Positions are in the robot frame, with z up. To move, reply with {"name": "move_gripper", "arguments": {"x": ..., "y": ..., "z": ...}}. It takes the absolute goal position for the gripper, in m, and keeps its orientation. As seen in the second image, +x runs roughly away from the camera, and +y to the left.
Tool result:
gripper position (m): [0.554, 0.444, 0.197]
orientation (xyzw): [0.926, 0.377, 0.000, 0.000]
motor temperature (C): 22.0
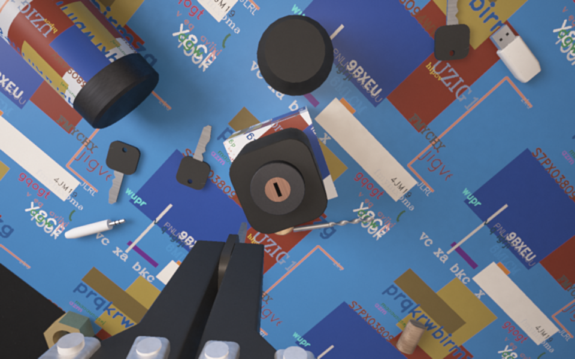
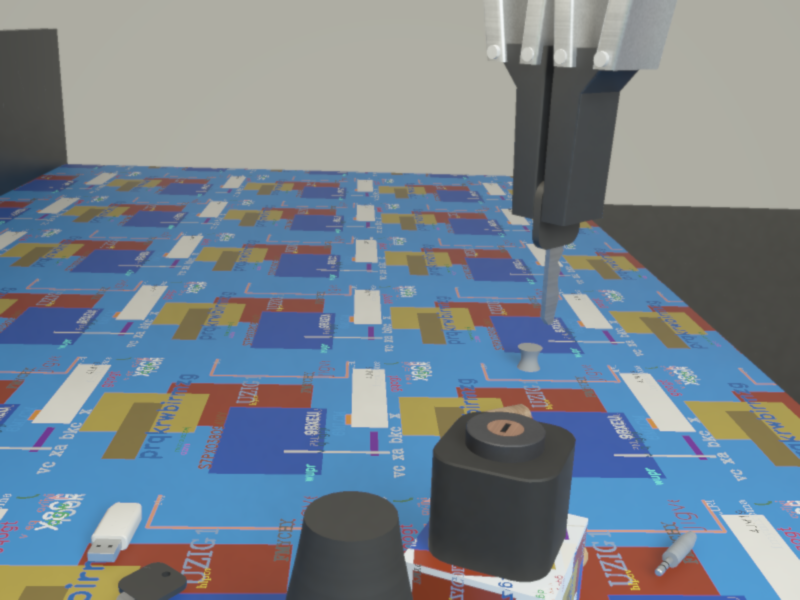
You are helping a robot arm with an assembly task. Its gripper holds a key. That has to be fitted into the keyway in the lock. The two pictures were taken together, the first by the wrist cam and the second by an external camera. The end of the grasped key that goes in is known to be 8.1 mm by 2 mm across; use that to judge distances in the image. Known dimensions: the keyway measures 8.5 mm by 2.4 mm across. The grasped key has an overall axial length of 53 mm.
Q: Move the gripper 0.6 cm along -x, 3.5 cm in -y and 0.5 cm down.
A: {"name": "move_gripper", "arguments": {"x": 0.548, "y": 0.409, "z": 0.192}}

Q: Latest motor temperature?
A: 22.0 C

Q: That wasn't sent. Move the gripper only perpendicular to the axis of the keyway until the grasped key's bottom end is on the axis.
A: {"name": "move_gripper", "arguments": {"x": 0.559, "y": 0.456, "z": 0.197}}
